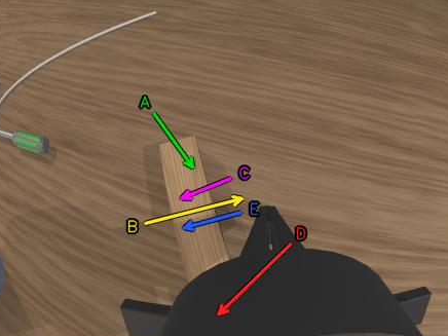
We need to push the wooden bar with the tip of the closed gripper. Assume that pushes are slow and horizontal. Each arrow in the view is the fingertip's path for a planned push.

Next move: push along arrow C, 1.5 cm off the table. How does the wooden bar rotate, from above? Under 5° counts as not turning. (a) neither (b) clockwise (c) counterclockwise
c
